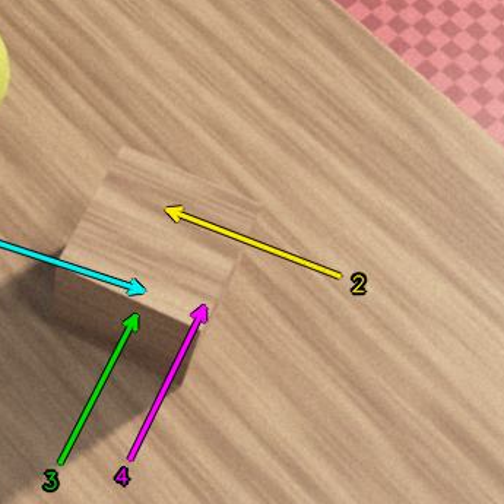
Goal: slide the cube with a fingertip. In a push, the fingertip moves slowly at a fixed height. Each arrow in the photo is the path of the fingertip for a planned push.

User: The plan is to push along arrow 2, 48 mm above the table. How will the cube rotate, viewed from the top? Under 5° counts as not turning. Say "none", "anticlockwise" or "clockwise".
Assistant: anticlockwise
